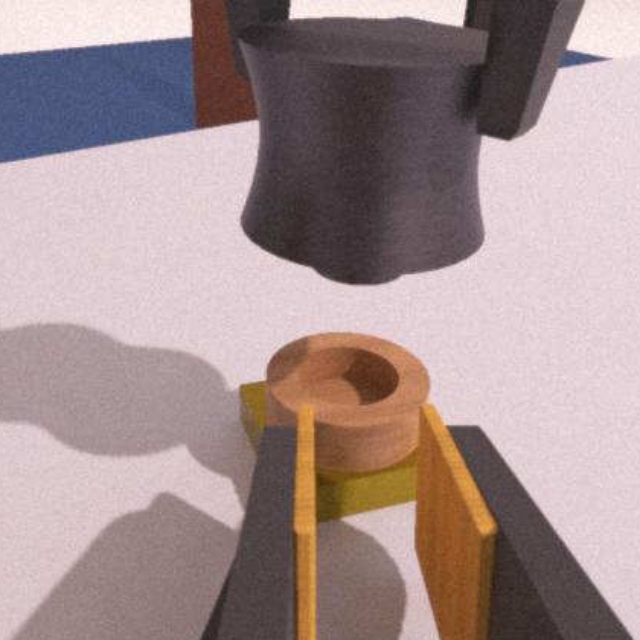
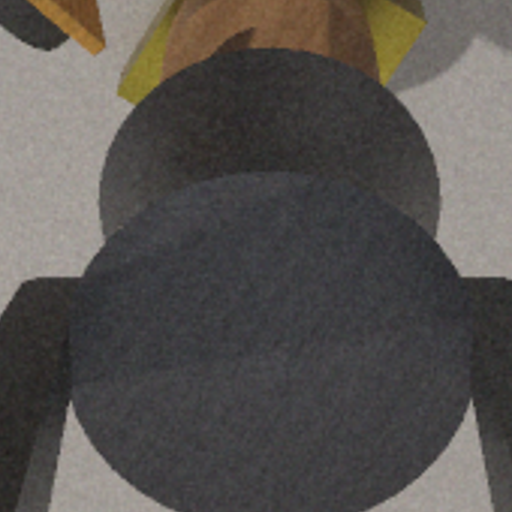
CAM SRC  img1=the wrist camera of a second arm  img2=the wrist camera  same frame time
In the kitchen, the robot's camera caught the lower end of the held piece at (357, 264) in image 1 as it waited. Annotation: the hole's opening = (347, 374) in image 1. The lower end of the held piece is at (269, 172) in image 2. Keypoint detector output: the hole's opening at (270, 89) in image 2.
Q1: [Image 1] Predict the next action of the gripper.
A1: It's lined up and straight, so guide it straight in.
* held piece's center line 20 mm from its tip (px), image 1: (369, 130)
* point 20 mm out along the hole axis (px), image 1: (356, 267)
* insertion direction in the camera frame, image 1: [-0.03, 0.83, 0.56]
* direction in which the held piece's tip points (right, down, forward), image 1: [-0.03, 0.83, 0.55]
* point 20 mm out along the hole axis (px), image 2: (270, 169)
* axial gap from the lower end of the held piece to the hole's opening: 20 mm
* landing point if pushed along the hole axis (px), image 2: (269, 90)
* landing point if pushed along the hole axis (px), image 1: (348, 374)
